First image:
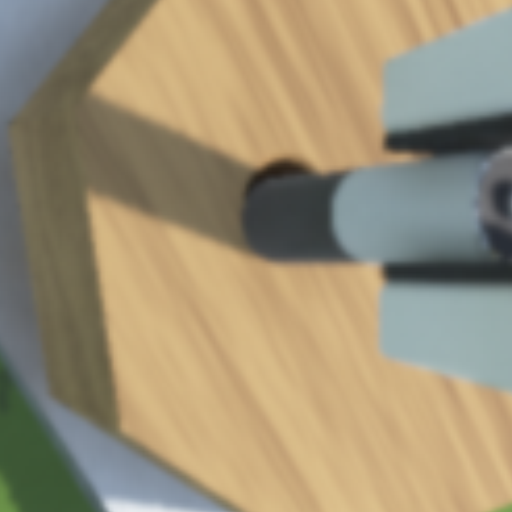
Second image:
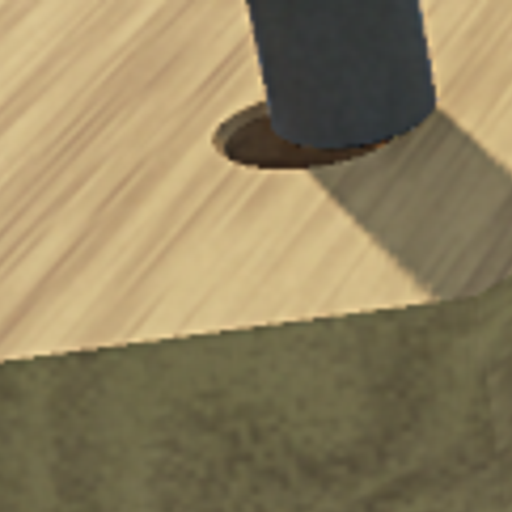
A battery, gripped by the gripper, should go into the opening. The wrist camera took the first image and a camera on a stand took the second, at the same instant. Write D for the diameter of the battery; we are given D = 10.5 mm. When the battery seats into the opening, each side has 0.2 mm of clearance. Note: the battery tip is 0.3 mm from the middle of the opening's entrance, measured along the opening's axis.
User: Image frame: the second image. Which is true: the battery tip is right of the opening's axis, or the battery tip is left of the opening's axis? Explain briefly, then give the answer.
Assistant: Tip at [355, 116], opening at [309, 128]
Gap along the axis ≈ 0.3 mm
Pushed straight in, it lands at [356, 121]
Its miss has a component of 47.1 px right
Scale that way ≈ 16.01 px/mm
Offset = 47.1 / 16.01 = 2.9 mm
=> right
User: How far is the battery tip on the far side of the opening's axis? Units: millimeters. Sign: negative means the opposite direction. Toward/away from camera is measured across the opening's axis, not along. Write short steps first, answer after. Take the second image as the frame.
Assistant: The second image: tip at [355, 116], opening at [309, 128]
The first image: tip at [277, 221], opening at [287, 202]
Let g be the gap along the axis, d the offset away from the second image's camera, and s the offset to the right in the second image
s ≈ 2.9 mm
In the second image it looks 0.3 mm out along the axis: 0.93 g + 0.38 d = 0.3
In the first image it looks 2.4 mm across the axis (down is positive): 0.62 d + 0.78 s = 2.4
Solving: g = 0.2 mm, d = 0.2 mm
=> 0.2
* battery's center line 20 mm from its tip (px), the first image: [368, 215]
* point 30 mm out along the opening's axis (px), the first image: [435, 198]
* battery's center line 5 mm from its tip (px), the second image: [340, 40]
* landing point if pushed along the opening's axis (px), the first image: [276, 221]
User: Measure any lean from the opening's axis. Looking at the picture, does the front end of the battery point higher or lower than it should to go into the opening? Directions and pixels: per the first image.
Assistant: lower
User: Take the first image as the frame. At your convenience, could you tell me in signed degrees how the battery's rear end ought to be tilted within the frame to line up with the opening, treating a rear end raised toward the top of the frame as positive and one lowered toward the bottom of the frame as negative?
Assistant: -2°
